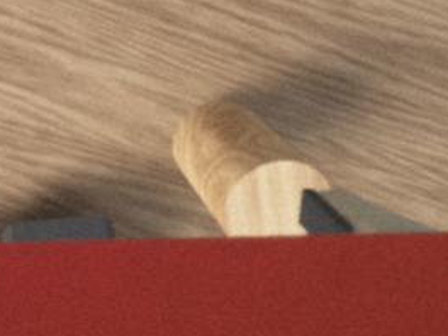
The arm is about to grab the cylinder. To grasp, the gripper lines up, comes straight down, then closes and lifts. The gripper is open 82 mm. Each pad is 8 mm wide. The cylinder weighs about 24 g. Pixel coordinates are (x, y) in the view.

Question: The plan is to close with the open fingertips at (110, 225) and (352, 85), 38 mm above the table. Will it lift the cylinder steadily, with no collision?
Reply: No
